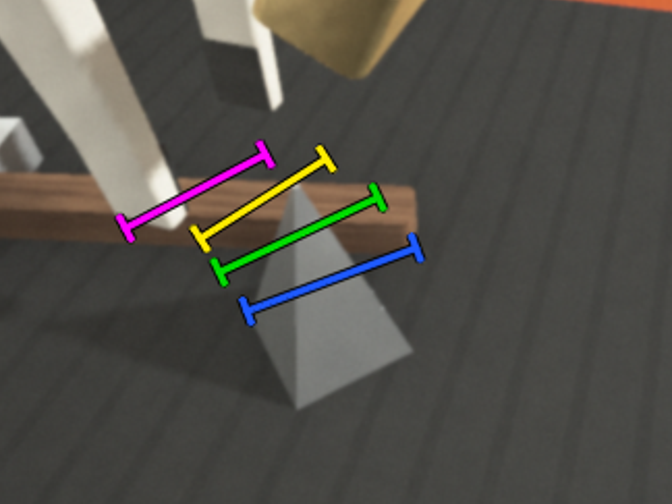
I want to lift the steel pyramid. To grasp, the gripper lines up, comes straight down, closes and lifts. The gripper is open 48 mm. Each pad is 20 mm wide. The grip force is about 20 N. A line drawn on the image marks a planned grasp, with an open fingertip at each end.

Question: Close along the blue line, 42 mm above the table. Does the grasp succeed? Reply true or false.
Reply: true
